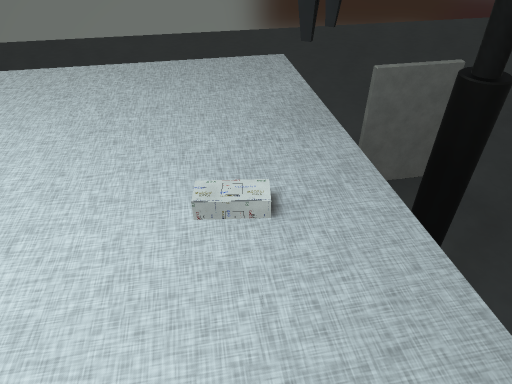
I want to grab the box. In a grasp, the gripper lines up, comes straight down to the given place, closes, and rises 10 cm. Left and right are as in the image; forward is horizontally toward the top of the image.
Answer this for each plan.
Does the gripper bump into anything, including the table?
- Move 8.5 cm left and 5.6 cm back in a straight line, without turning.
No.
